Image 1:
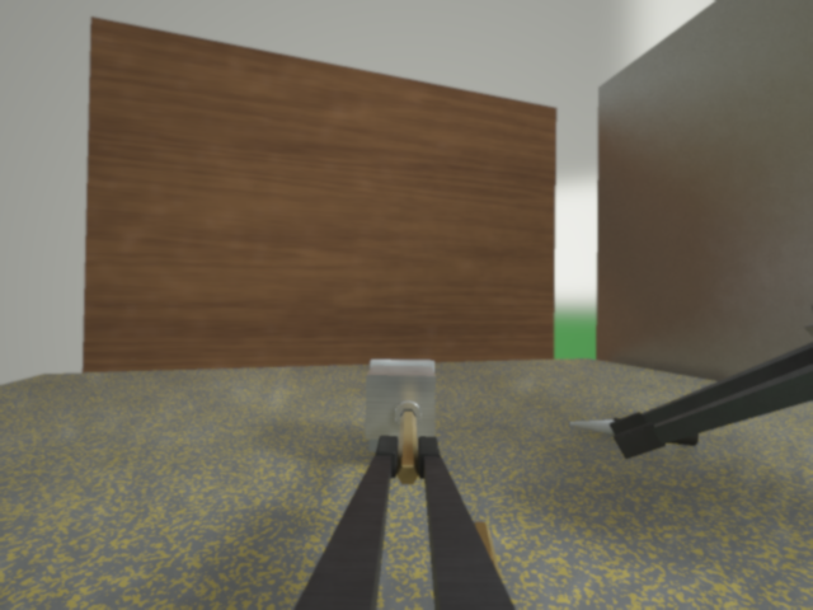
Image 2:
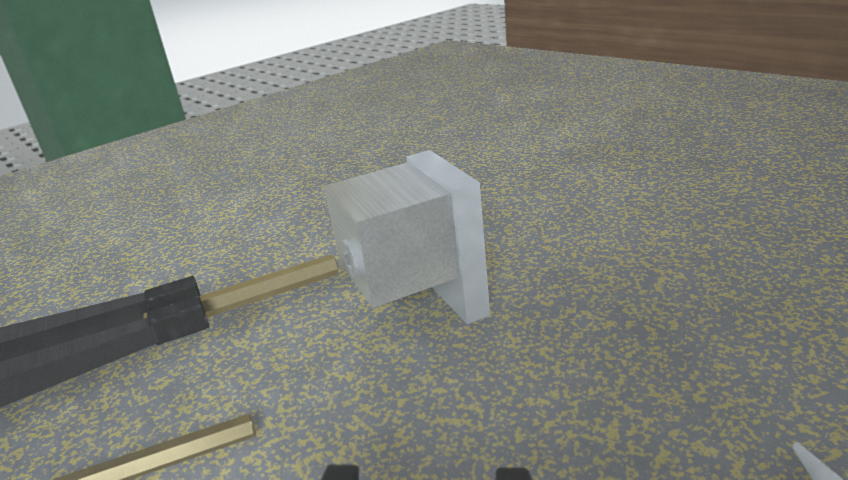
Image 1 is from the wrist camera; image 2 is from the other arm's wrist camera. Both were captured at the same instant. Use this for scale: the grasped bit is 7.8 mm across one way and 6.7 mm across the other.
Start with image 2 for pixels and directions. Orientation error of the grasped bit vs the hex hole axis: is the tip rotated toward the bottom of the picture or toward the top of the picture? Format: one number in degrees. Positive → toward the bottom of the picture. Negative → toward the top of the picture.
0
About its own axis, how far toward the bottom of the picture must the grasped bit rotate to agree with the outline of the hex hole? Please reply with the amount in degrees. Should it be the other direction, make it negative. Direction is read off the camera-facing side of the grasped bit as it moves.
0
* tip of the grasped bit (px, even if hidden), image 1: (408, 418)
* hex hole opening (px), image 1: (407, 415)
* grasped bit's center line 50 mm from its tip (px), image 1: (407, 457)
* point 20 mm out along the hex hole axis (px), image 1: (407, 427)
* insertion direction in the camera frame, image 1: [0.01, 0.01, 1.00]
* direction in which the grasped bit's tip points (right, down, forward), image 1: [0.01, 0.01, 1.00]
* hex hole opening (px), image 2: (347, 259)
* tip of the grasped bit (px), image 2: (335, 263)
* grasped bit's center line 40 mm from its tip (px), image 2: (224, 300)
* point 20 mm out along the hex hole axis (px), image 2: (294, 276)
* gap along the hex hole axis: 5 mm
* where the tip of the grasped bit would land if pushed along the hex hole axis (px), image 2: (348, 259)
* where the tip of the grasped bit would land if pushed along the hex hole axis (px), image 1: (408, 415)
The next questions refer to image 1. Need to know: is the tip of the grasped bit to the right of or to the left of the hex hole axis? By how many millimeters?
0 mm
